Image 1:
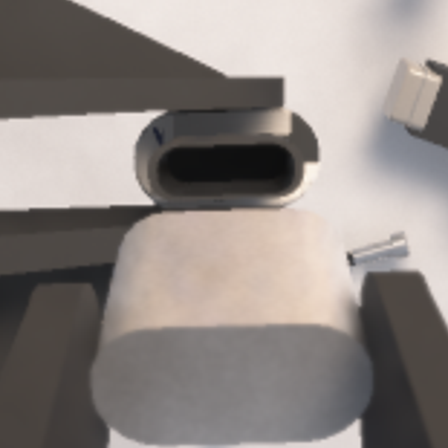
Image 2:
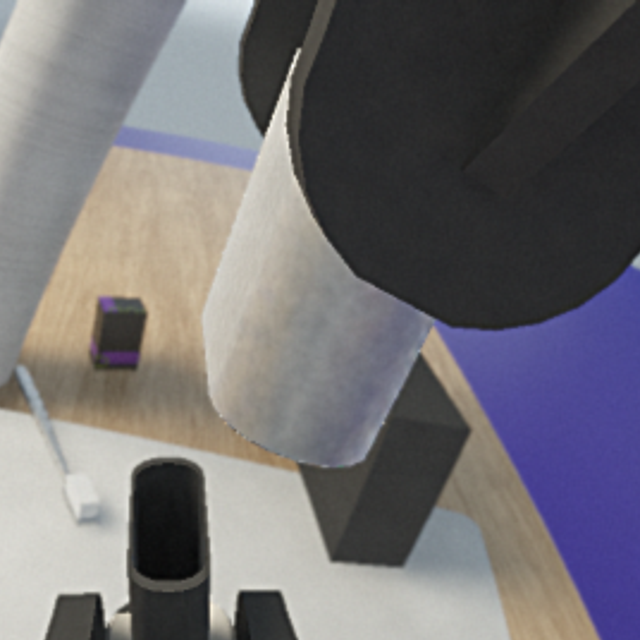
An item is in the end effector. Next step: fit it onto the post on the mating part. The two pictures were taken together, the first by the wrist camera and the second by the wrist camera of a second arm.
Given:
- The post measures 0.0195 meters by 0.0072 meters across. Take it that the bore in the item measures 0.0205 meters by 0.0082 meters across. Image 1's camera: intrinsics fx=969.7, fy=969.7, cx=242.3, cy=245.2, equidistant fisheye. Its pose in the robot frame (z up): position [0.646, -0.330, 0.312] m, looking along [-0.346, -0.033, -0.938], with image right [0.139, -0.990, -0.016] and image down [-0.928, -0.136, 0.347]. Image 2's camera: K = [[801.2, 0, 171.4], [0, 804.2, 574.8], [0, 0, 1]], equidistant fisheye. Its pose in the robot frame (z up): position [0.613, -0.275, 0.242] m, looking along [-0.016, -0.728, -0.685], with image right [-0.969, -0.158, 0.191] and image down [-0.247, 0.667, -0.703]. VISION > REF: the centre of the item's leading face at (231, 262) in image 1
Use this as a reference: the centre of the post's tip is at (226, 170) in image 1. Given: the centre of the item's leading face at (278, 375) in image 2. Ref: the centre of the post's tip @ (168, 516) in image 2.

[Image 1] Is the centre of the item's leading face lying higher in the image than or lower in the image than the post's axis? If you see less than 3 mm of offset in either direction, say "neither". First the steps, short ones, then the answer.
Leading end at (231, 262), post at (226, 170)
Gap along the axis ≈ 14.1 mm
Pushed straight on, it lands at (231, 243)
Its miss has a component of 72.9 px toward the bottom of the picture
Scale that way ≈ 8.01 px/mm
Offset = 72.9 / 8.01 = 9.1 mm
Answer: lower
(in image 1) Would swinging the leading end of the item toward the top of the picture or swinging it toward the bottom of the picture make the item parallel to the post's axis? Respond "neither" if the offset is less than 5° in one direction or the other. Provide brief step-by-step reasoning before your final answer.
Leading end at (231, 262)
20 mm back along its center line: (231, 359)
If it were straight, that would be at (231, 299)
The difference has a component of 62.8 px toward the bottom of the picture
At about 10.66 px/mm, that's 62.8 / 10.66 = 5.9 mm
Its rear end leans asin(5.9 / 20) = 17° that way, so its leading end points toward the top of the picture
Answer: down
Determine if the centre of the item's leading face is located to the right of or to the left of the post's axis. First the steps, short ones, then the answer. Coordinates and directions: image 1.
Leading end at (231, 262), post at (226, 170)
Gap along the axis ≈ 14.1 mm
Pushed straight on, it lands at (231, 243)
Its miss has a component of 5.4 px right
Scale that way ≈ 8.07 px/mm
Offset = 5.4 / 8.07 = 0.7 mm
Answer: right
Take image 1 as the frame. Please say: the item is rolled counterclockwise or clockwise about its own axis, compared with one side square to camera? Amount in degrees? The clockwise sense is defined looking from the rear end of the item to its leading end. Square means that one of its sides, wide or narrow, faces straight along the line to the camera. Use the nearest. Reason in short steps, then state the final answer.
Across its leading end, its midline runs from (119, 265) to (344, 258)
Square to the camera, that would run from (118, 261) to (344, 262)
So it's rolled about 2° counterclockwise
Answer: 2° counterclockwise
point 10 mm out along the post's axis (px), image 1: (225, 176)
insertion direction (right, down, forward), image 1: [-0.01, -0.15, 0.99]
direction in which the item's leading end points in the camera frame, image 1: [-0.01, -0.44, 0.90]
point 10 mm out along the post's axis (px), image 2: (166, 421)
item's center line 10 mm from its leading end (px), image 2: (324, 266)
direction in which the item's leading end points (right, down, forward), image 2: [-0.28, 0.70, 0.65]
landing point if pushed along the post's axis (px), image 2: (268, 512)
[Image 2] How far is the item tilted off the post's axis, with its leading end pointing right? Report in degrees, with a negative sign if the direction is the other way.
-17
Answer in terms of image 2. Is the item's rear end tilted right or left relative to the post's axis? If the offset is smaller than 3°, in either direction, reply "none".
right
